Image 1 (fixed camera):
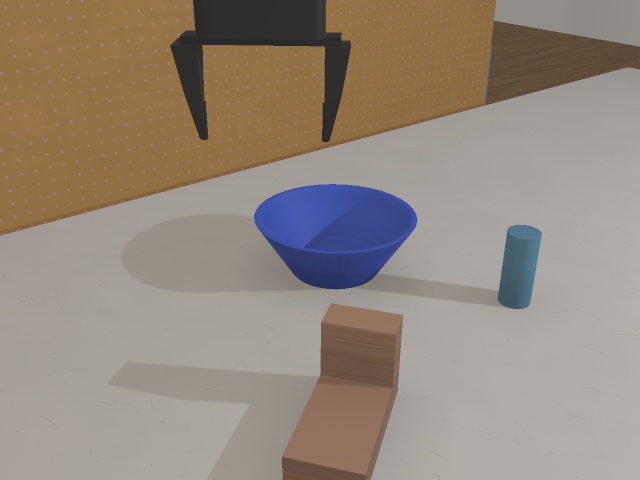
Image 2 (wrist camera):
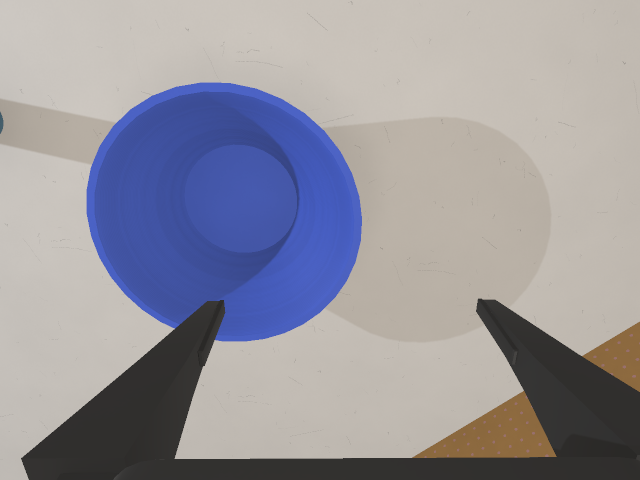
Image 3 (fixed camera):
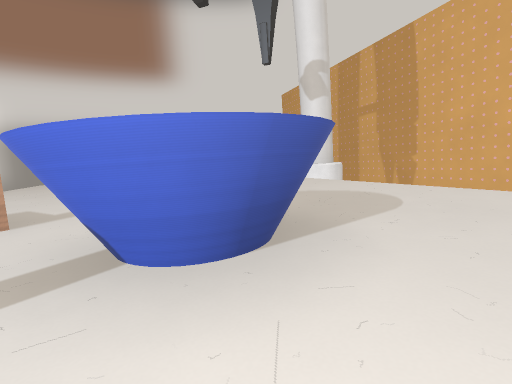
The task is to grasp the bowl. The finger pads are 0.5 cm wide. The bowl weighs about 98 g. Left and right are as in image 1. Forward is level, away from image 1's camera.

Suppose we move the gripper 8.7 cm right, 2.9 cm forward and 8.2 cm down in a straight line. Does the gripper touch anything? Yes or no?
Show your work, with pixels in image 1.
Path of the gripper's tip: (264, 139) to (376, 224)
Height above the table: 10.2 cm to 1.9 cm
After 8.5 cm, a finger hits the bowl at (398, 200).
Answer: Yes
